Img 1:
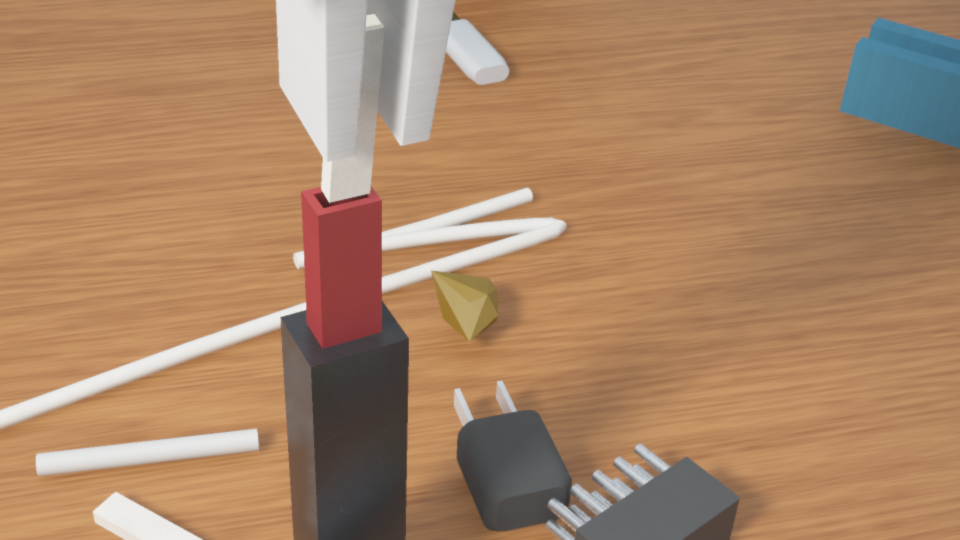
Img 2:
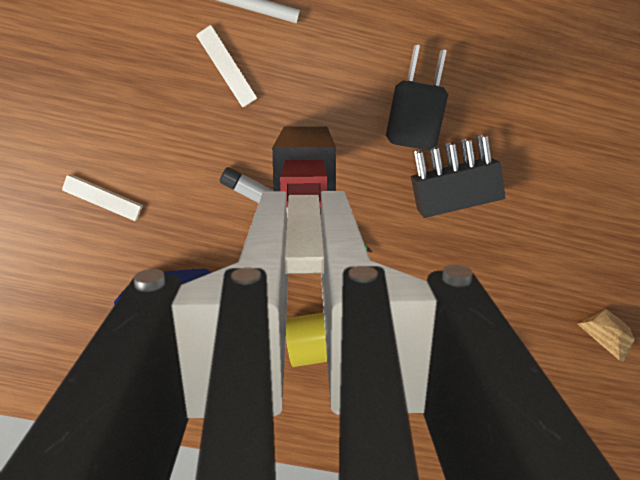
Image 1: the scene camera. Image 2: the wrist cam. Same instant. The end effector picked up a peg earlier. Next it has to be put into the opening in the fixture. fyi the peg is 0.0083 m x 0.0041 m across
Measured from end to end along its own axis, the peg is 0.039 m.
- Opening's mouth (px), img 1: (341, 195)
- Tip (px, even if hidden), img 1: (345, 192)
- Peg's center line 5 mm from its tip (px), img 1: (346, 173)
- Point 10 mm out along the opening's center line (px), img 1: (340, 151)
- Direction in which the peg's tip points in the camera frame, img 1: [-0.13, 0.70, 0.70]
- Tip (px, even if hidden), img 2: (303, 201)
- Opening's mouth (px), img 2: (303, 192)
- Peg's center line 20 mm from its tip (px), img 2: (304, 230)
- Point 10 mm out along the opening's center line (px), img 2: (303, 199)
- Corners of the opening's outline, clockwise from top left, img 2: (286, 183), (320, 183), (320, 201), (287, 201)
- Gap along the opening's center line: 2 mm
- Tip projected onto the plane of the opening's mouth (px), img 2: (303, 199)
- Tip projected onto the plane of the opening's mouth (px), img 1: (345, 201)
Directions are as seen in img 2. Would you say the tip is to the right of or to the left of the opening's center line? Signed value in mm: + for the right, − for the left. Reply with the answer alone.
0
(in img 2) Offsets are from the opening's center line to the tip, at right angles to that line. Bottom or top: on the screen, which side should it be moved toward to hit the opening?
top
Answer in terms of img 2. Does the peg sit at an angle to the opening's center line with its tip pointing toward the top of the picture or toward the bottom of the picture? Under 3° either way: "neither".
Up
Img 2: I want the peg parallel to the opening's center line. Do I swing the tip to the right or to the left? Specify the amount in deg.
Right, 1°
